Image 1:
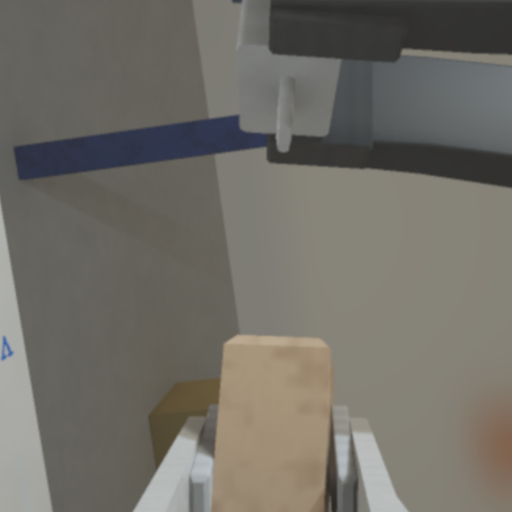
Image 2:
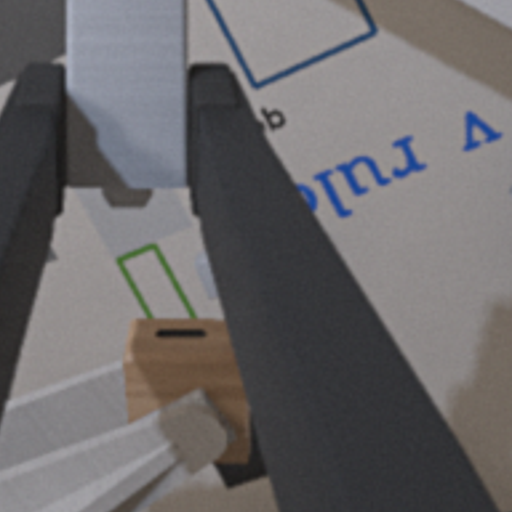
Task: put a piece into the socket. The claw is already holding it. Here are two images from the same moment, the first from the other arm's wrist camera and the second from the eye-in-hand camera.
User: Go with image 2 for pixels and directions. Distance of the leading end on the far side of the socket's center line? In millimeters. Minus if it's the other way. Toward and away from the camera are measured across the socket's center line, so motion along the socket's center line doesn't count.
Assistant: 1.4
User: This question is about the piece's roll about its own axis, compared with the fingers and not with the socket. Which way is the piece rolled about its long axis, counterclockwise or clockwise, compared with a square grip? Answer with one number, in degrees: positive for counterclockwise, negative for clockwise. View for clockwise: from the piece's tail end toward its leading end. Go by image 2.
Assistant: 0
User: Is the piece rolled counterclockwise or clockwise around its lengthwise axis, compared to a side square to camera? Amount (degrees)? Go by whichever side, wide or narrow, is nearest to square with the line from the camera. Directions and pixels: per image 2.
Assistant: 0°
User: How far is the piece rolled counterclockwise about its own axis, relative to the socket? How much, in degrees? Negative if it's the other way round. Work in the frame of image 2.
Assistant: 7
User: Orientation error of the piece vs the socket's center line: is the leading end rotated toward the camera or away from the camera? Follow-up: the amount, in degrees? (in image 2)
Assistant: 0°
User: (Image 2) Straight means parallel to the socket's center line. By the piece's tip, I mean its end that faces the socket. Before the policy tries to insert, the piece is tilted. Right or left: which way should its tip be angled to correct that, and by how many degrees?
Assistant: Right, 5 degrees
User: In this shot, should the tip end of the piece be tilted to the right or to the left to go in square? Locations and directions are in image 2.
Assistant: It should be tilted to the right.
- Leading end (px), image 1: (283, 139)
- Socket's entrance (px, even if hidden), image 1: (281, 348)
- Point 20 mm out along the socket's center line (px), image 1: (290, 192)
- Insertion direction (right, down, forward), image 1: [-0.05, 0.94, -0.34]
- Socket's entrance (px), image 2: (181, 333)
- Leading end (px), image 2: (127, 205)
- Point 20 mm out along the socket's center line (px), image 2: (173, 228)
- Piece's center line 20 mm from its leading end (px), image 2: (127, 89)
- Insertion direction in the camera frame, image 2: [0.08, 0.93, 0.36]
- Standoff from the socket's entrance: 23.9 mm
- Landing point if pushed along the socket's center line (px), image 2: (138, 331)
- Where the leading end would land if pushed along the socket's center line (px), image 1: (271, 337)
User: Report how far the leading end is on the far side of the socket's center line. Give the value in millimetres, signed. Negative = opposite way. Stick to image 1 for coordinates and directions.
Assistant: -7.0
